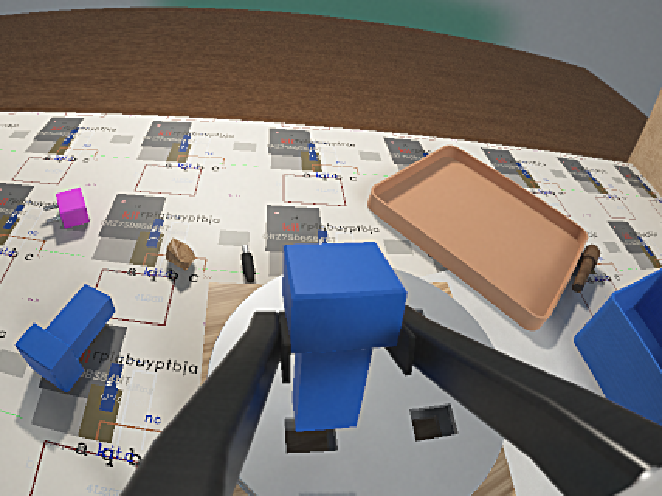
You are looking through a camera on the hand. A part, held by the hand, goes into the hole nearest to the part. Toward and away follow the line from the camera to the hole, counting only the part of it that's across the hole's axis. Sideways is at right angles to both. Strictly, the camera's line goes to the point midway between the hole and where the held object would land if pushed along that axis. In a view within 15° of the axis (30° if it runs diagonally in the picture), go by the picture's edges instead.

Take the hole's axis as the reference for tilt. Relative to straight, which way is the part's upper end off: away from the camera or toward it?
Its upper end is off away from the camera.
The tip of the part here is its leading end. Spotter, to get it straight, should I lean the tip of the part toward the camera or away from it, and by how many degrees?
Away from the camera, 15°
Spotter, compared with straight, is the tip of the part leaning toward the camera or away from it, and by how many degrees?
Toward the camera, 15°
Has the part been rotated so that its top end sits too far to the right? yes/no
no
